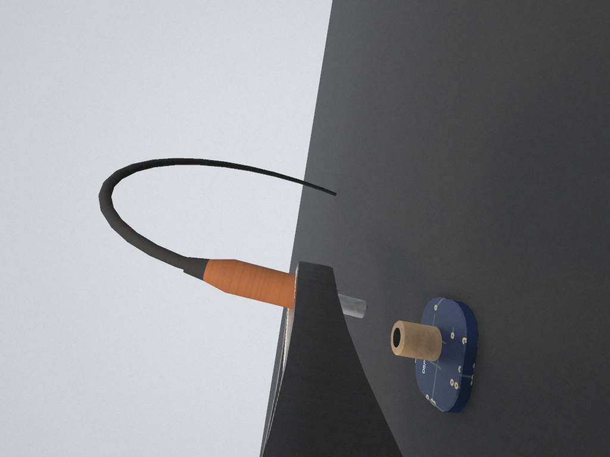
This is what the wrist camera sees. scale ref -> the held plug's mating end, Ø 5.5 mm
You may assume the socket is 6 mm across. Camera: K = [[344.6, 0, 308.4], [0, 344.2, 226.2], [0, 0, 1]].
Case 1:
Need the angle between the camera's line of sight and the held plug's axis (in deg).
71 degrees
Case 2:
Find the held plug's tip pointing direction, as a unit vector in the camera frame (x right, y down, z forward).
[0.96, 0.27, 0.12]
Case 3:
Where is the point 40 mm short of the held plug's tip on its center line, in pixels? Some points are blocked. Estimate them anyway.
[239, 278]
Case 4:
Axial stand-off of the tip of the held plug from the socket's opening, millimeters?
10.7 mm
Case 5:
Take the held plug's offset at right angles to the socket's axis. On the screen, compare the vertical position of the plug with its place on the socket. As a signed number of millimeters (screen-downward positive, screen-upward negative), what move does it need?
+6.6 mm
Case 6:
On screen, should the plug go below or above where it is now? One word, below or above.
below
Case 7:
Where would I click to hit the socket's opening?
[396, 337]
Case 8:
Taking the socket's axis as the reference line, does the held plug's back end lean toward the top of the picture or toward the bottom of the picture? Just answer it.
up
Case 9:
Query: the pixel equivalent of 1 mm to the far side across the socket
1.3
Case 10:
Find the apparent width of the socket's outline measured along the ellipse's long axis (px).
20 px
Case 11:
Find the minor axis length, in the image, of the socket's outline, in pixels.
7 px
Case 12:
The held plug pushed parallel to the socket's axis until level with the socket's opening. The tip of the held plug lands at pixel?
[398, 315]
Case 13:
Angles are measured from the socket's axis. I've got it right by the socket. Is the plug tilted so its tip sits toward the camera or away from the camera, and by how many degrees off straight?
Tip away from the camera, 3°
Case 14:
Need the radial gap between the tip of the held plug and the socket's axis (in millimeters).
6.6 mm
